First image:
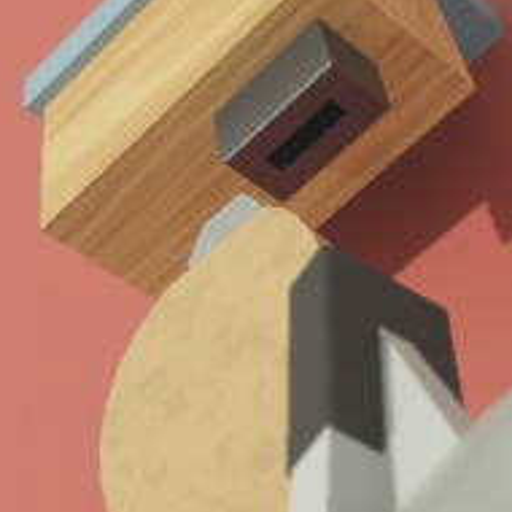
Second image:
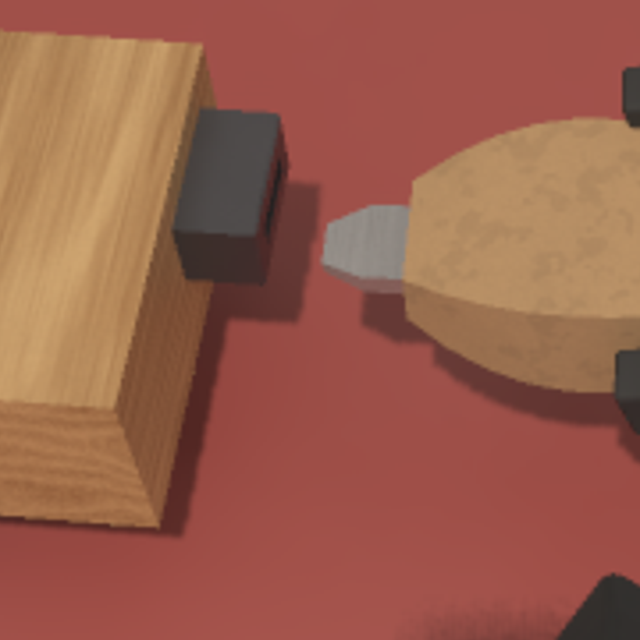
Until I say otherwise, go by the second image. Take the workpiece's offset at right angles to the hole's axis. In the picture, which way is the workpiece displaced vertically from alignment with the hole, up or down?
Down
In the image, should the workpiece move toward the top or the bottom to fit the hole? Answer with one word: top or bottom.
top
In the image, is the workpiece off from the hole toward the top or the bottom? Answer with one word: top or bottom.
bottom
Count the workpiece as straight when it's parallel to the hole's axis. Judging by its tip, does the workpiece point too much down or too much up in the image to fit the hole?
down
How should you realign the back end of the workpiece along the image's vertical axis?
Tilt it down
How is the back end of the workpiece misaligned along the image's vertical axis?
Tilted up
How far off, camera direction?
10 mm too close to the camera.
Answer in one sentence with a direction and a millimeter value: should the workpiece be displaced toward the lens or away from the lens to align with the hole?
It should be displaced 10 mm away from the lens.
